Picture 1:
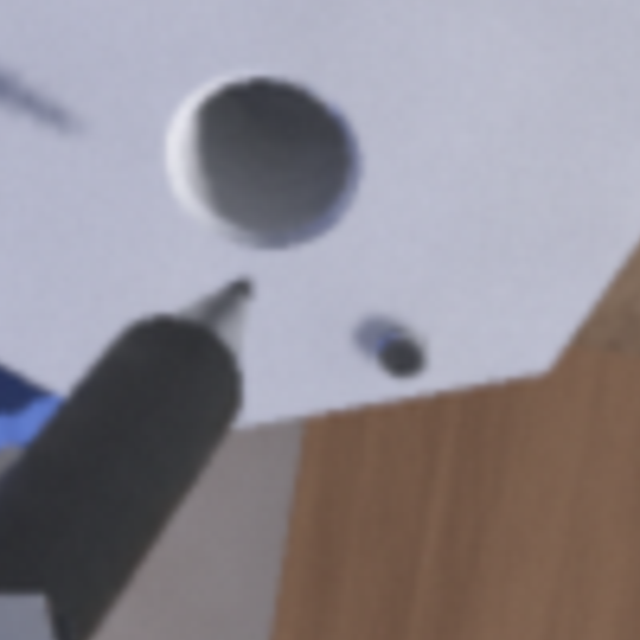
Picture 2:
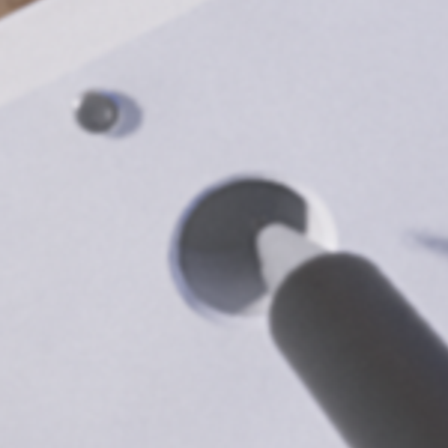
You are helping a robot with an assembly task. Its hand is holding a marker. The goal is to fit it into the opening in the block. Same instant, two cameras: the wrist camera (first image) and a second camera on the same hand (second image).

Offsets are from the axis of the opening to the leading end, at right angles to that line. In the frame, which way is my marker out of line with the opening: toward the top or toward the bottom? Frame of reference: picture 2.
top
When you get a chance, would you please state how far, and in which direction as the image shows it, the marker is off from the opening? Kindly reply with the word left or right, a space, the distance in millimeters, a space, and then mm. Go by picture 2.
left 1 mm
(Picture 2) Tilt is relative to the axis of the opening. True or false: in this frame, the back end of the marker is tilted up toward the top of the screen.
False
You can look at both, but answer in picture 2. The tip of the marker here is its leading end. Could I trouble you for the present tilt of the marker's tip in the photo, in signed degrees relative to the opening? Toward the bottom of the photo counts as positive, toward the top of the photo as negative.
-5°
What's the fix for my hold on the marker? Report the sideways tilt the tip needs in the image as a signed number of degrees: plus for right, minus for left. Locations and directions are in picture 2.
6°
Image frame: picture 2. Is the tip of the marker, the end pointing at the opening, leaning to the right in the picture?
No
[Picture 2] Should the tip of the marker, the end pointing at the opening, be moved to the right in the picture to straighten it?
Yes
